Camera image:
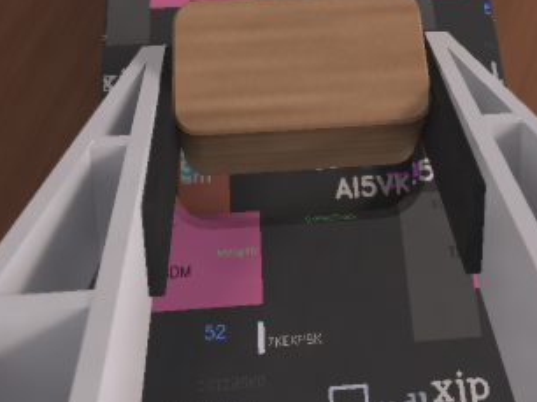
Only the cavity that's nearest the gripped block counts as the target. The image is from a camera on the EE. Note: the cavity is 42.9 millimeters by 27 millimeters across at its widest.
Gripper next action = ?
It's lined up and straight, so guide it straight in.
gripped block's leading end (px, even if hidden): [298, 106]
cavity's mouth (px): [293, 137]
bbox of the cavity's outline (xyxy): [174, 64, 414, 216]
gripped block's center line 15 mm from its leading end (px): [299, 72]
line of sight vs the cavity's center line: 19 degrees
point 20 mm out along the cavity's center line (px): [295, 97]
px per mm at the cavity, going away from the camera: 5.4
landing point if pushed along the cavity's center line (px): [296, 143]
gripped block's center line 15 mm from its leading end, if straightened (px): [300, 71]
